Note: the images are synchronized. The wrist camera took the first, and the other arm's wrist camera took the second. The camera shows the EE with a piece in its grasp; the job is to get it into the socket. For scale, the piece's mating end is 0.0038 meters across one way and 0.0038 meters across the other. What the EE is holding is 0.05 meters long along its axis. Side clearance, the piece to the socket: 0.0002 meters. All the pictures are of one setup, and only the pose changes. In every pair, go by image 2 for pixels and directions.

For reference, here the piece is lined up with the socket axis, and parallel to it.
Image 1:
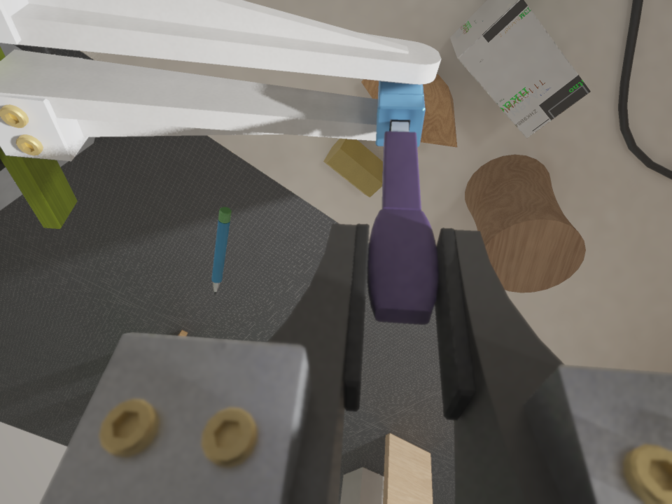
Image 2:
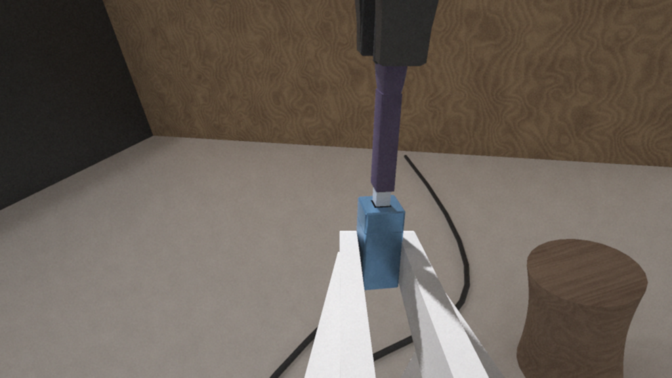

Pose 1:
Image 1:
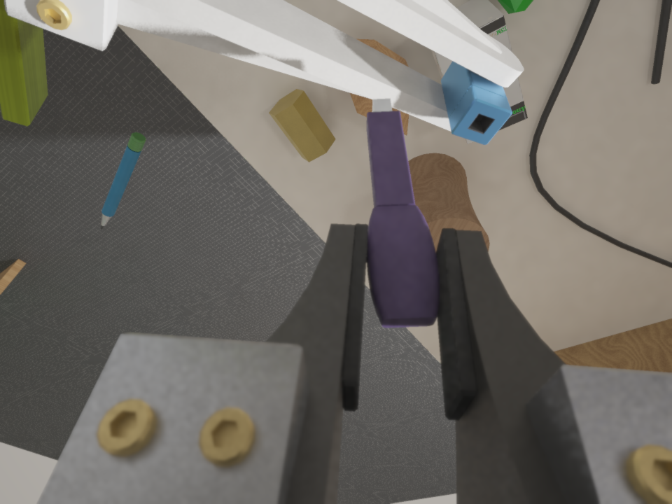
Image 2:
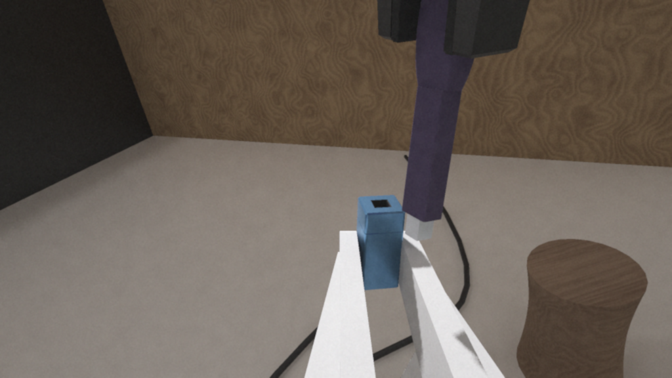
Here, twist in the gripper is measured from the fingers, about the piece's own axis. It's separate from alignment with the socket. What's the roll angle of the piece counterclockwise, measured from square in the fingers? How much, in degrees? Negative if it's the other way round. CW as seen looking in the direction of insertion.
-1
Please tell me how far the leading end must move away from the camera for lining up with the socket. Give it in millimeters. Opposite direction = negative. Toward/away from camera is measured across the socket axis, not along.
24.8
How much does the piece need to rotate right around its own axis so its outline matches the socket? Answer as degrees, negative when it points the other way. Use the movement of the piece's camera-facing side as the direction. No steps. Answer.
-21
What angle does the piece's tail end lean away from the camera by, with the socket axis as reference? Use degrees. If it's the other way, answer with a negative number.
7
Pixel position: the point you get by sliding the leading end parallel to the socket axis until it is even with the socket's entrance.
(415, 259)

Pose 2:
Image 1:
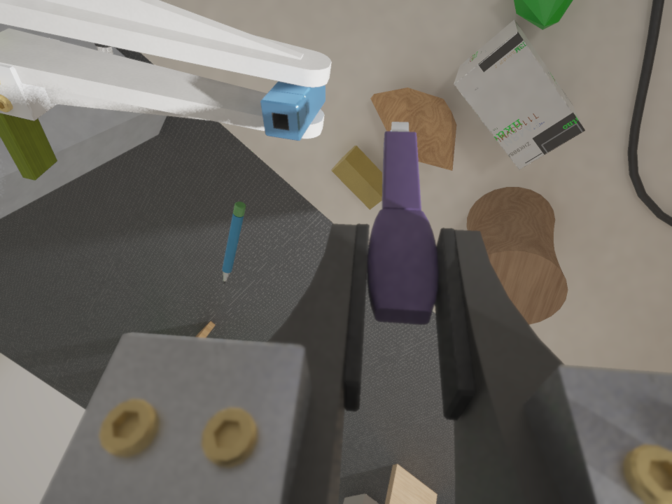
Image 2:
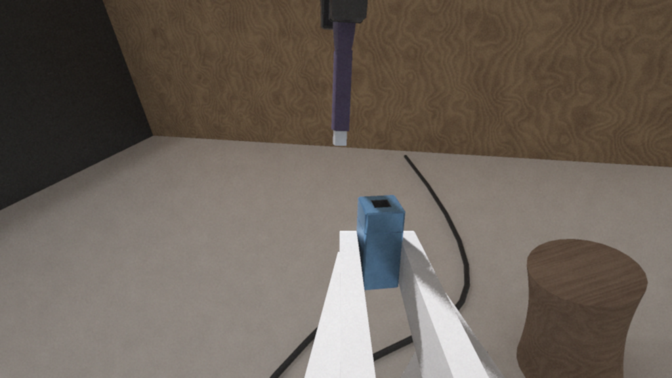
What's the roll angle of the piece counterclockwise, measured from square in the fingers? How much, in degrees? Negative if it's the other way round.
0
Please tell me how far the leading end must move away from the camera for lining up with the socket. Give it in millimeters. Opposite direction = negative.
-30.4
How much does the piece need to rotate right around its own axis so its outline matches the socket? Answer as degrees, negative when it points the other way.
-1
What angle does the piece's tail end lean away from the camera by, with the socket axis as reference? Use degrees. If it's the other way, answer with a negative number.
11
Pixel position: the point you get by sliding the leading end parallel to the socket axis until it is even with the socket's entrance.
(339, 161)

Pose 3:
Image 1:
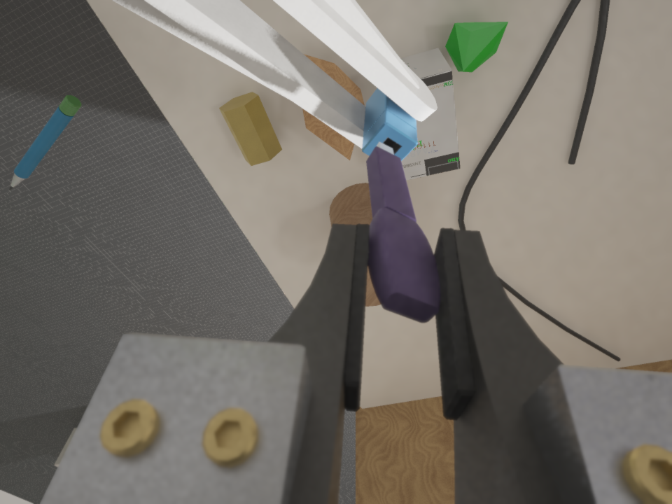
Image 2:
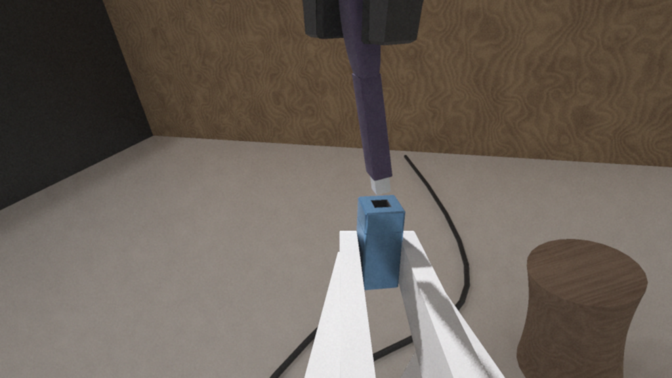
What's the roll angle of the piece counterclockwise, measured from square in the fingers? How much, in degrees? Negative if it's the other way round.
-28
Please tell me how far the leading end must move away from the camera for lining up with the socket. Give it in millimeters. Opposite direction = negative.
3.3
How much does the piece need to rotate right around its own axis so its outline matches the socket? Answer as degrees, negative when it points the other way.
-5
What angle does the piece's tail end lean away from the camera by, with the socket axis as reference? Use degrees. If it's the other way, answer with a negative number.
-4
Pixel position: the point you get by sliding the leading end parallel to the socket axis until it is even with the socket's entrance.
(380, 209)

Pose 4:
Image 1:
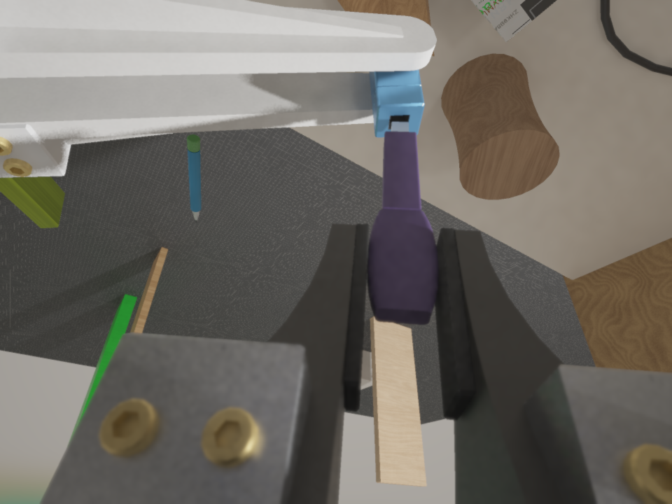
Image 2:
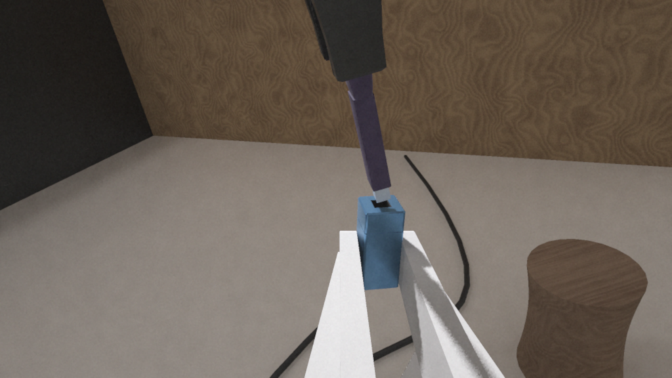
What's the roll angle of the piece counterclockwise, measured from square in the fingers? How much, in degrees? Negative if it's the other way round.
0
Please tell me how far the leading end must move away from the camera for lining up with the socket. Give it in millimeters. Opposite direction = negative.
0.0
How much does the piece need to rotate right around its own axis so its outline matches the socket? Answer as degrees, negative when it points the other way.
0
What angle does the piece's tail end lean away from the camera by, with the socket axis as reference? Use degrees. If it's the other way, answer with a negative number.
-11
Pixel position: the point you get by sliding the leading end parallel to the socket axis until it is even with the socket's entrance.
(381, 203)
